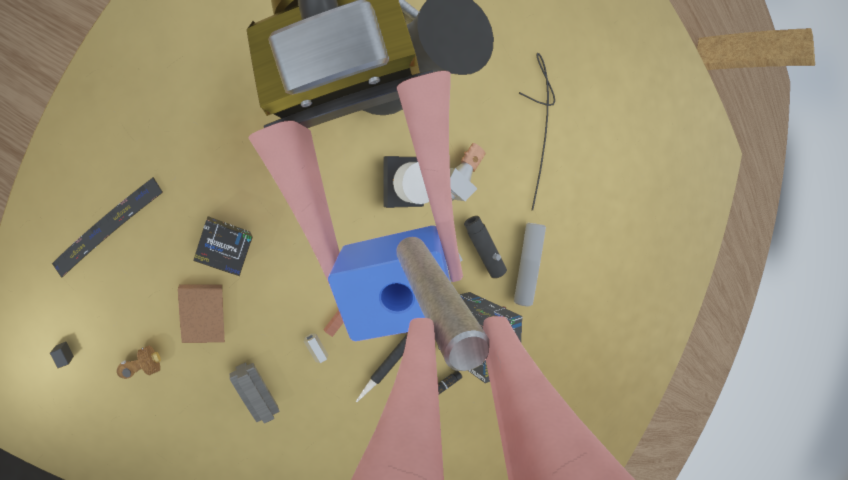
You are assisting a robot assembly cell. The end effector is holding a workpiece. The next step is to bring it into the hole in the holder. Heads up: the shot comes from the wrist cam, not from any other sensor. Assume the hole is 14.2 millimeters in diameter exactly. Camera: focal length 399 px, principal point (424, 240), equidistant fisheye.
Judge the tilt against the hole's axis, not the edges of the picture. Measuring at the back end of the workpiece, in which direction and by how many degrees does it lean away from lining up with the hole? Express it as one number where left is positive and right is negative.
-12°
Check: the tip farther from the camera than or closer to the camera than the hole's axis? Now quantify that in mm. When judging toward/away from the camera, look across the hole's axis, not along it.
27.3 mm closer
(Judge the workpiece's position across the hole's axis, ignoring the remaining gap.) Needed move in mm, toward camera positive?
-27.3 mm
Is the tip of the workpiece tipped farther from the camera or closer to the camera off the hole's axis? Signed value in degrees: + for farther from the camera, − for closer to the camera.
3
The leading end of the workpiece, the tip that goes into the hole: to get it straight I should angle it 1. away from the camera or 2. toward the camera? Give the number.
2
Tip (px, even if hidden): (410, 250)
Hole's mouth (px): (396, 298)
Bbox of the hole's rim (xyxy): [380, 284, 412, 312]
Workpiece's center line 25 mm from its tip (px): (425, 276)
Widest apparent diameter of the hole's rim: 32 px
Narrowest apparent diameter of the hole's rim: 28 px
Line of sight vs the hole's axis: 29°
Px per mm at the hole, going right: 2.3
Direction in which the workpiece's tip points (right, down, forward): [-0.22, -0.32, 0.92]
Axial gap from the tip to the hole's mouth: 9.6 mm
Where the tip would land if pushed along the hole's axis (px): (411, 241)
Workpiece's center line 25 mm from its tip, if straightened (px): (409, 278)
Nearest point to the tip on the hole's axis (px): (395, 309)
